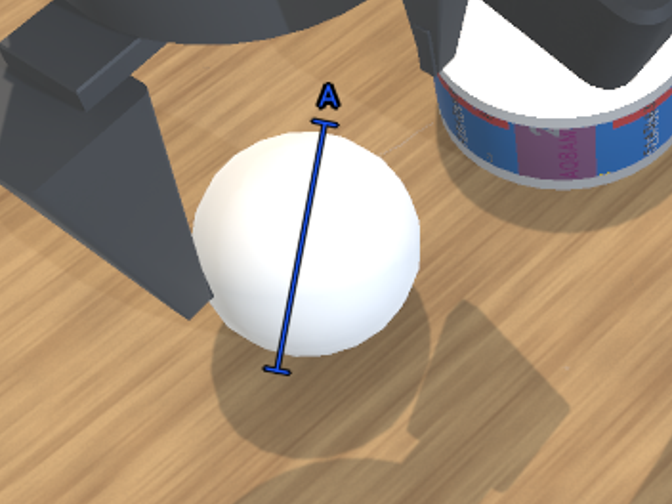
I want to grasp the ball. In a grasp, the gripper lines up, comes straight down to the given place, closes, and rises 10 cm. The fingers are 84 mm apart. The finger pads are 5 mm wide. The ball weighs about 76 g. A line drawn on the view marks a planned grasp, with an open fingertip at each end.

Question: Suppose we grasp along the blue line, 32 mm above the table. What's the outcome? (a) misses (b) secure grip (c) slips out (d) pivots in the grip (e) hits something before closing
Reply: b
